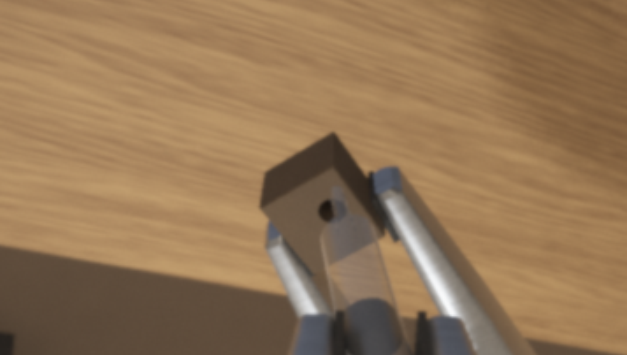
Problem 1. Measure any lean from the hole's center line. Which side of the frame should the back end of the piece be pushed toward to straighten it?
Left
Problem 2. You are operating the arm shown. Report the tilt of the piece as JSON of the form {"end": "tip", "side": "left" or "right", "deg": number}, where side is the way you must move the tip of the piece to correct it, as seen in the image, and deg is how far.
{"end": "tip", "side": "right", "deg": 8}
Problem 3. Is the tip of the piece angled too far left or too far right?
Too far left
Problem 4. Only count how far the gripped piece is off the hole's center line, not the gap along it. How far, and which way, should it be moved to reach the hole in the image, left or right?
1 mm left
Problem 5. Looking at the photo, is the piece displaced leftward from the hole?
No
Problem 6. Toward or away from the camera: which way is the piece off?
Toward the camera
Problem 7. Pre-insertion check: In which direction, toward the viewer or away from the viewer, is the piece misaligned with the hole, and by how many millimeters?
Toward the viewer, 9 mm
